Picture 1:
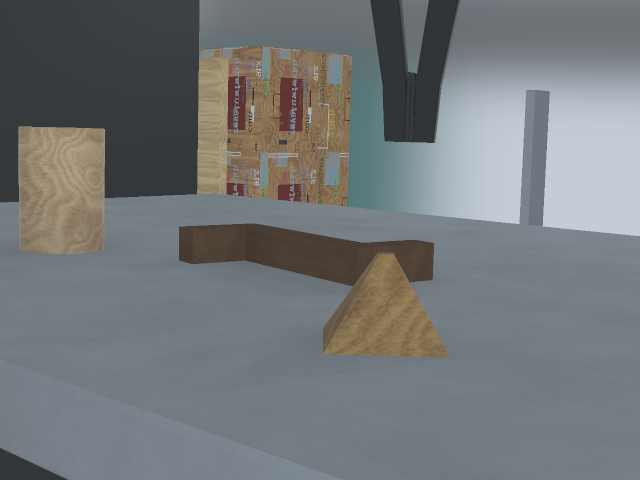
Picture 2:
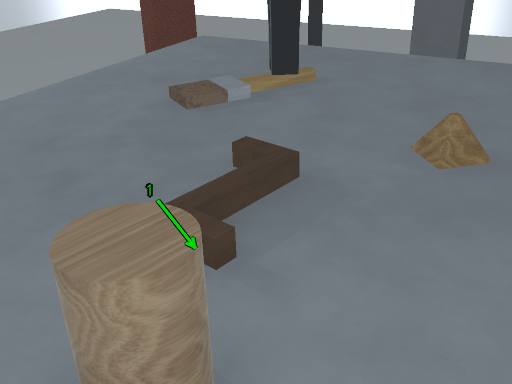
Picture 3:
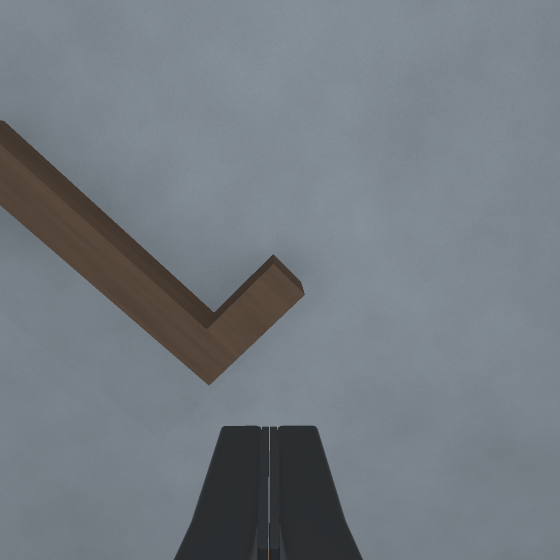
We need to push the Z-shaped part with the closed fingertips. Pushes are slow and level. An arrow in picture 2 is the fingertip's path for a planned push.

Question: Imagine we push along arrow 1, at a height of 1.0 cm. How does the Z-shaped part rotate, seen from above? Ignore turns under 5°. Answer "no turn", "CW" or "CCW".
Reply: CCW
